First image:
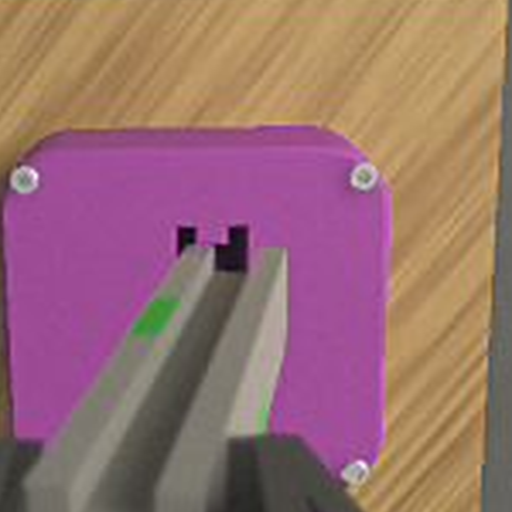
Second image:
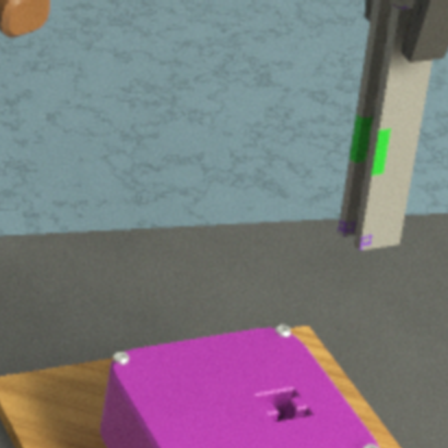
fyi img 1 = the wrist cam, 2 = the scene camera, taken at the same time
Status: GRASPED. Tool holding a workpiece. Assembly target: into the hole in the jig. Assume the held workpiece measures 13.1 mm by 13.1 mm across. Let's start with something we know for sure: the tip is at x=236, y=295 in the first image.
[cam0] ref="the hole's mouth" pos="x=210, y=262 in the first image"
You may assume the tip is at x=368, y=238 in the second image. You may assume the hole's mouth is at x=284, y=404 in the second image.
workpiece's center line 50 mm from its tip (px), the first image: x=167, y=452
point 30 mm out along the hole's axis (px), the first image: x=216, y=309
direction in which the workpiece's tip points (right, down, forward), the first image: [0.17, -0.23, 0.96]
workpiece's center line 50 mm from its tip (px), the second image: x=395, y=74
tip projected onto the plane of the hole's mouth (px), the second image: x=320, y=401
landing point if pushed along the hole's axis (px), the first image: x=218, y=197
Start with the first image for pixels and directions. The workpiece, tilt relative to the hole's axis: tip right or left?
right
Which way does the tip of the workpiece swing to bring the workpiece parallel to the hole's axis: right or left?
left
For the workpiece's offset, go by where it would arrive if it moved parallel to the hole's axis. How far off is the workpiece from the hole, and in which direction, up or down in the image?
12.6 mm up
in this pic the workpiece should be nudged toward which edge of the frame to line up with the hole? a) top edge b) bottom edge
b
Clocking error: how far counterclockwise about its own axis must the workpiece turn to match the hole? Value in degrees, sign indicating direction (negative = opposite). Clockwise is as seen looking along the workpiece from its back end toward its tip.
0
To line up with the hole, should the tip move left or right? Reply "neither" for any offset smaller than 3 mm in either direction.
neither
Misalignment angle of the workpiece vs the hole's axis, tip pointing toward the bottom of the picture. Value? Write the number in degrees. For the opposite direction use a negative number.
0
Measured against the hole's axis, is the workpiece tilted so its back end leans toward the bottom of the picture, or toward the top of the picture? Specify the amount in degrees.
0°
